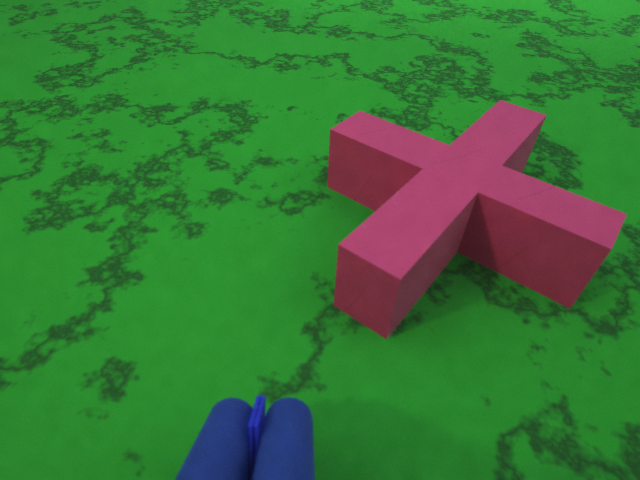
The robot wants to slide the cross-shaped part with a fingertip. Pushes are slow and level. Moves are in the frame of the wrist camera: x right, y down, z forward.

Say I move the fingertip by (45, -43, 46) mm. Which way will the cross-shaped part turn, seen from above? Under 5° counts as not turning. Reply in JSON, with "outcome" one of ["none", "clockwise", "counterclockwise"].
{"outcome": "none"}

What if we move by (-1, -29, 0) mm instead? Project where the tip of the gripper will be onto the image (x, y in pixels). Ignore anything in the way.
(256, 316)
